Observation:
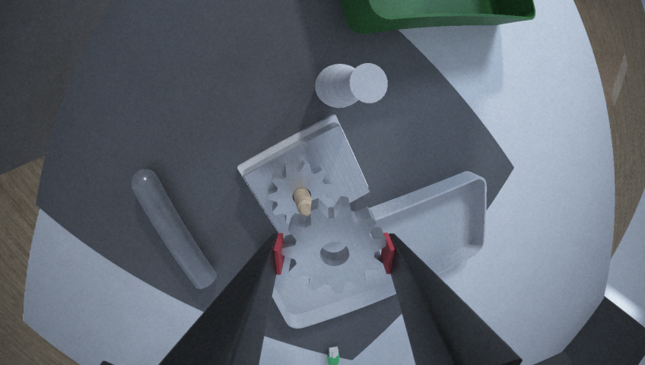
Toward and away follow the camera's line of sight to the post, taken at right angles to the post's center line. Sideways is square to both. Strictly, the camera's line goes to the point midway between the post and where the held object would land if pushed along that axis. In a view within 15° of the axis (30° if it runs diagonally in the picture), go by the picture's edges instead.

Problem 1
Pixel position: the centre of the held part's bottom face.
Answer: (333,241)
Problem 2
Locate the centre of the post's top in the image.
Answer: (306,209)
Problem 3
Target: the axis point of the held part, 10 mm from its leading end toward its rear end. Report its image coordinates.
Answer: (334,251)
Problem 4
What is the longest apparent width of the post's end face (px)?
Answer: 12 px
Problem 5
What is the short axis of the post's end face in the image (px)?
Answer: 11 px
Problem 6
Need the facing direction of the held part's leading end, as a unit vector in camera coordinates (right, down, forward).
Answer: [0.00, -0.32, 0.95]
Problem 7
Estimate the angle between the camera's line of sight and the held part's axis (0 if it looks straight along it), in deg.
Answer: 31 deg
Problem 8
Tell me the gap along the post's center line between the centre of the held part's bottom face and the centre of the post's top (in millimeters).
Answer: 47.4 mm
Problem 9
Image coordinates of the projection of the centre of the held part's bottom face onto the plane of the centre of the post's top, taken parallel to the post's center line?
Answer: (316,205)
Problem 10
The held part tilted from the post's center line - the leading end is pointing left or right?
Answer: Right
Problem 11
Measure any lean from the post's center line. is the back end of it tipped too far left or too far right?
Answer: left
